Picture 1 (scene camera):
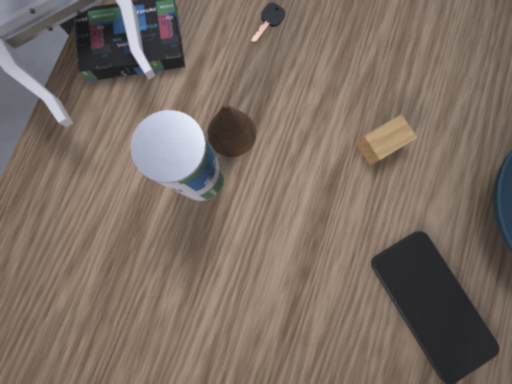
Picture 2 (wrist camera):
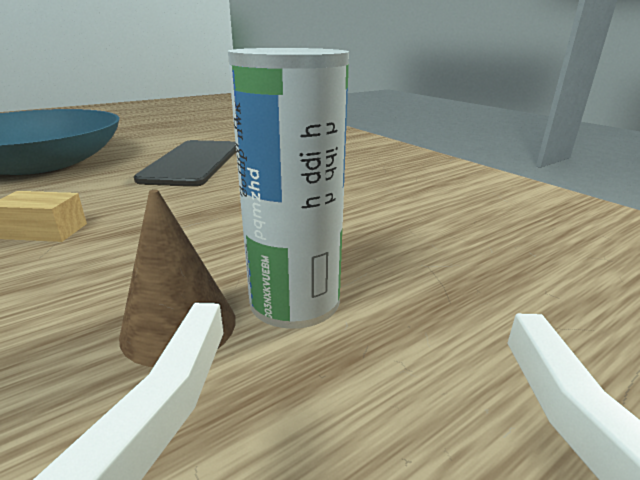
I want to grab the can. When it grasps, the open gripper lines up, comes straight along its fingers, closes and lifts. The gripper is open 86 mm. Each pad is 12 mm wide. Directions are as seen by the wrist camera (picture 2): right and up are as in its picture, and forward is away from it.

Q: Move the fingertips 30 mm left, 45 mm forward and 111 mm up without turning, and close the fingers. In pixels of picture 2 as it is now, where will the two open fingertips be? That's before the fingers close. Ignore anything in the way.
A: (174, 28) and (384, 30)

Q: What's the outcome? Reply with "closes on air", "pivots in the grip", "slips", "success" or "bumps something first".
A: closes on air
